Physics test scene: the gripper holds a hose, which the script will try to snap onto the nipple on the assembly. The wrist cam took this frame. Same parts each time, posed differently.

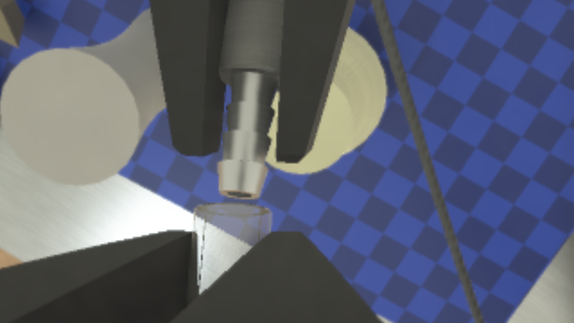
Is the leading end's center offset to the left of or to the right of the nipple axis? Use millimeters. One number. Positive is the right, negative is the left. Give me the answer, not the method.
-1

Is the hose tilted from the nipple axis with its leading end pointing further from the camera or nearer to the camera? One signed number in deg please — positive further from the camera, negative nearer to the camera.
1

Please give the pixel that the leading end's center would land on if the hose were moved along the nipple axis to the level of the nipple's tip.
(236, 191)

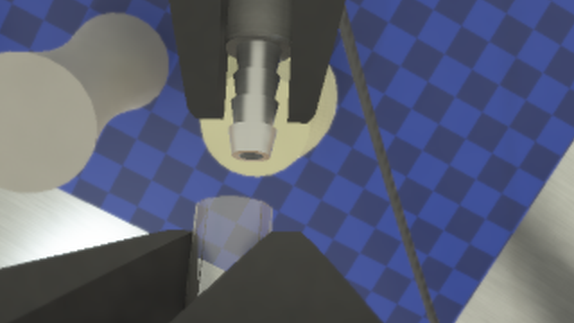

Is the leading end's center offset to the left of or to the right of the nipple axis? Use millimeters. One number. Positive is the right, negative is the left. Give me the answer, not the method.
-2

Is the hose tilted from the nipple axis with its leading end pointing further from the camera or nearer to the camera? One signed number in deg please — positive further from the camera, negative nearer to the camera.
5

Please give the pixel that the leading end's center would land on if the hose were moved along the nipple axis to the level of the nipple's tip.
(239, 150)
